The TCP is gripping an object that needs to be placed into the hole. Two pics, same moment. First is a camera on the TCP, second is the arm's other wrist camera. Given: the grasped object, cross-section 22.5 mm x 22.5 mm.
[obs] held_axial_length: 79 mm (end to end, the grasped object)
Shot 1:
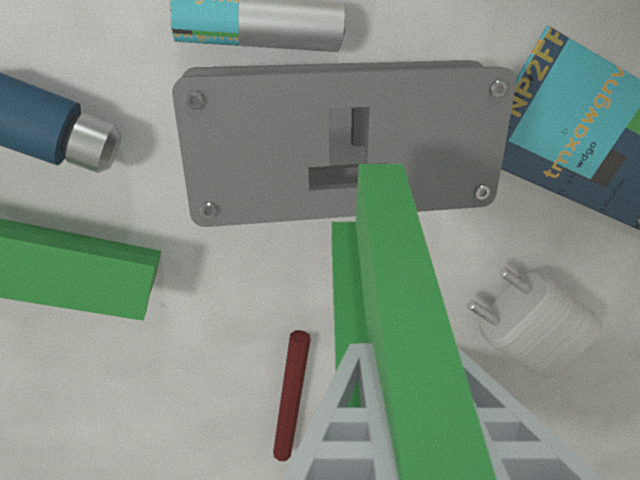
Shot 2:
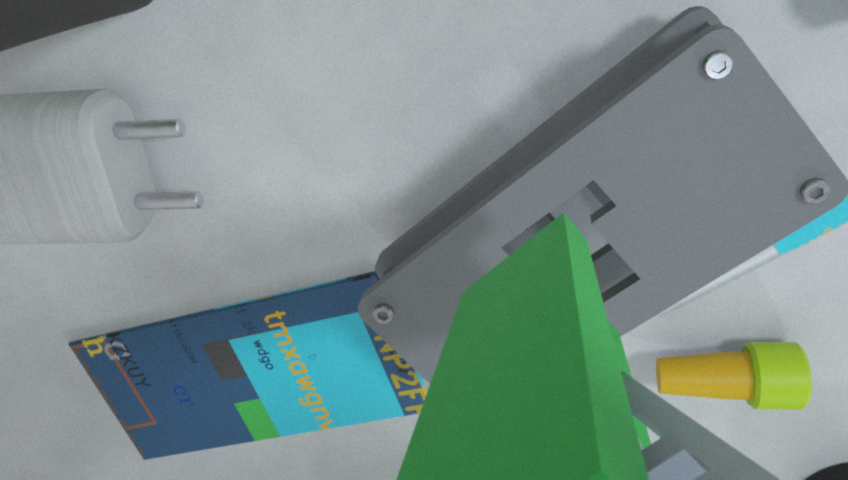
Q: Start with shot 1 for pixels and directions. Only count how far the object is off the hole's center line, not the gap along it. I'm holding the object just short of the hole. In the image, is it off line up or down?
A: down
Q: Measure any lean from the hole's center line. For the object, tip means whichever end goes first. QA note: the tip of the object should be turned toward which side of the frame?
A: Left
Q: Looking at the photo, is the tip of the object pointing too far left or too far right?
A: It's pointing too far right.
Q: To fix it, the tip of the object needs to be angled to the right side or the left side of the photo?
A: It needs to be angled to the left side.
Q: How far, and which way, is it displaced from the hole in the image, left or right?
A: 2.2 mm right
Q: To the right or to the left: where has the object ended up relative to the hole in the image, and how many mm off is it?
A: To the right, 2.2 mm
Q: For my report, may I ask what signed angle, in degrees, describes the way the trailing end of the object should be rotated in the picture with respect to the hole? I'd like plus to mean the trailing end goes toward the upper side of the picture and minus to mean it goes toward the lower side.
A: +11°
